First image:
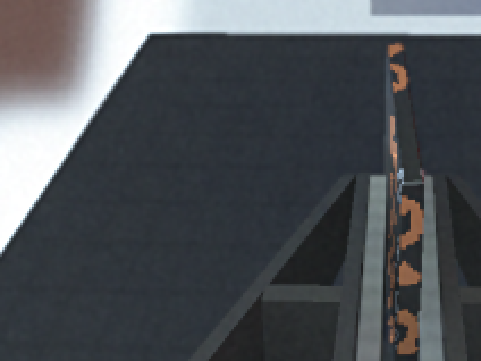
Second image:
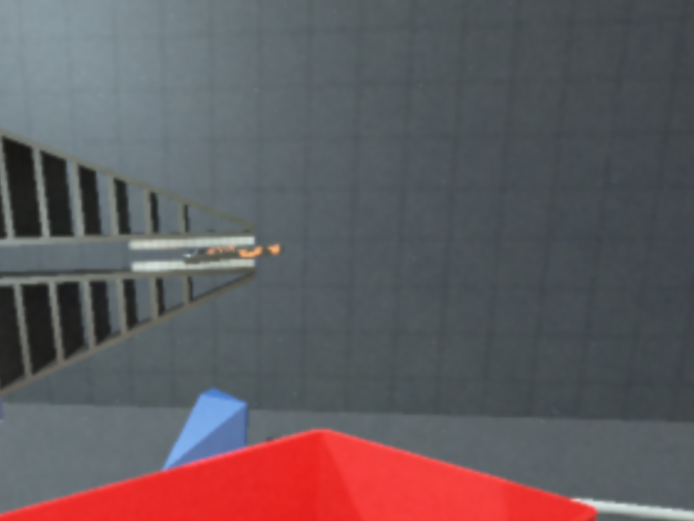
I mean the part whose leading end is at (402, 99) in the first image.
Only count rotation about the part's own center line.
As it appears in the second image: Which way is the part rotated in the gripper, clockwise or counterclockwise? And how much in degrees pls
5° counterclockwise
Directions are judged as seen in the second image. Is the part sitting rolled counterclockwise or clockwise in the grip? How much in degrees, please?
5° counterclockwise
